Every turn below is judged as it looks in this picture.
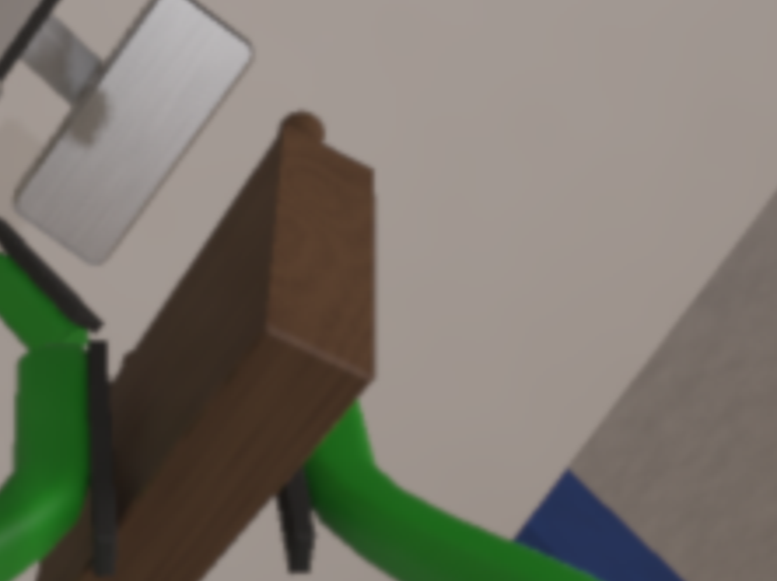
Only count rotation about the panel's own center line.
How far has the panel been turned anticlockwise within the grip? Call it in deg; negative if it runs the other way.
-25
